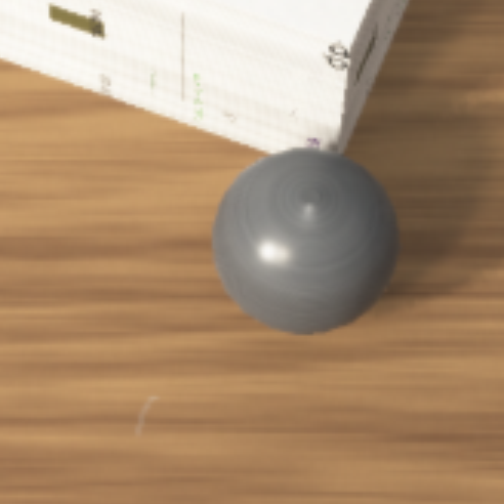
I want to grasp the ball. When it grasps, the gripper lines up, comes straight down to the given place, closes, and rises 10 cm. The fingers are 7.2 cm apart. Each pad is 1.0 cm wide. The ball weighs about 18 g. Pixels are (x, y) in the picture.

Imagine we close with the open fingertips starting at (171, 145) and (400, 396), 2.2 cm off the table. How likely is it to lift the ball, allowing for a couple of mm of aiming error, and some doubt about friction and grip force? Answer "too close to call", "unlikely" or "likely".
likely
